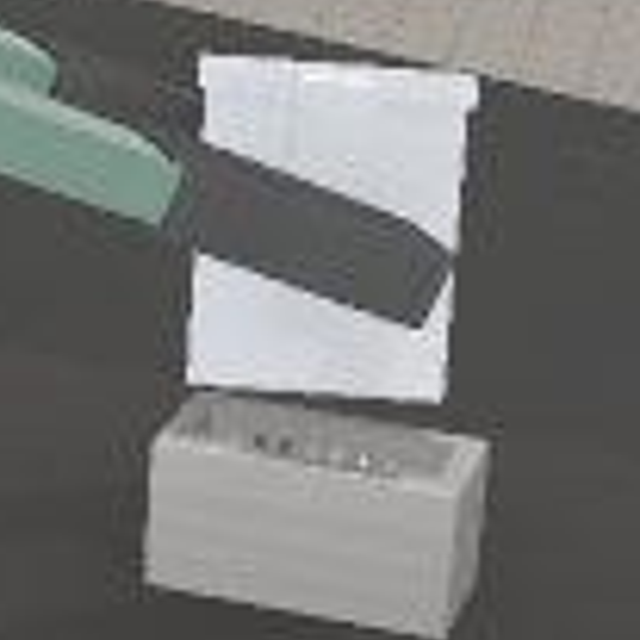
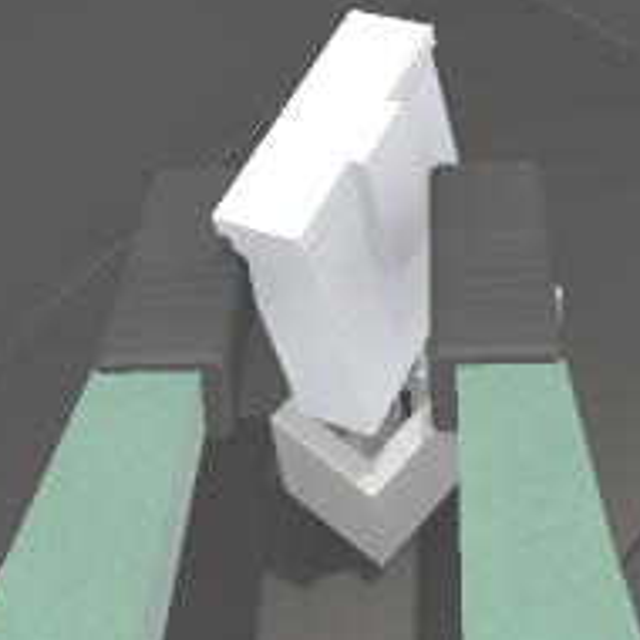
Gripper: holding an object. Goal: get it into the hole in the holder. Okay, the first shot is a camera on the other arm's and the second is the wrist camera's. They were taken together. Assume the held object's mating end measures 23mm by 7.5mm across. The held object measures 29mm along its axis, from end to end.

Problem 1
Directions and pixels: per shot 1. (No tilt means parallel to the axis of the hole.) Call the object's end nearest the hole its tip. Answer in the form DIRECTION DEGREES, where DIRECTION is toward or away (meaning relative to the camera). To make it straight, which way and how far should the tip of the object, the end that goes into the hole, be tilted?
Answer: away 9

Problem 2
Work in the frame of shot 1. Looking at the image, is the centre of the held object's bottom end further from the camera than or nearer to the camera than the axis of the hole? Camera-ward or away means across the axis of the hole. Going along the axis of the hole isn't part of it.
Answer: Further

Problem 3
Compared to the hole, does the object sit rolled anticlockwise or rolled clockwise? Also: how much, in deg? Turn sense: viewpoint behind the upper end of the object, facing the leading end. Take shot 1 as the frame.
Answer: 15° anticlockwise

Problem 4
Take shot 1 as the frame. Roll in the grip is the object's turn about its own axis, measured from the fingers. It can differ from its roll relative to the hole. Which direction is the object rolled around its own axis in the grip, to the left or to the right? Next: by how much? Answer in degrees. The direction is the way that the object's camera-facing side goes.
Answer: 26° left
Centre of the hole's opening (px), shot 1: x=322, y=438
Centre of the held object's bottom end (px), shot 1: x=314, y=384
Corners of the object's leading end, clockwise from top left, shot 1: x=190, y=366, x=438, y=383, x=442, y=403, x=186, y=385
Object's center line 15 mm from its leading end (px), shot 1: x=326, y=222
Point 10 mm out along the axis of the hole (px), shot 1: x=330, y=336
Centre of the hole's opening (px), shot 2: x=419, y=349
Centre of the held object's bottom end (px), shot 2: x=393, y=326
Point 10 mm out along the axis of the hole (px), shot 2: x=414, y=290
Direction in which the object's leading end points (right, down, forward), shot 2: [0.18, 0.73, 0.66]
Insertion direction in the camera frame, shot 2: [0.04, 0.70, 0.72]
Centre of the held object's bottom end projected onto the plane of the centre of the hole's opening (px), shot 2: x=396, y=351
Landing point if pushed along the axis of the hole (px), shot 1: x=311, y=429
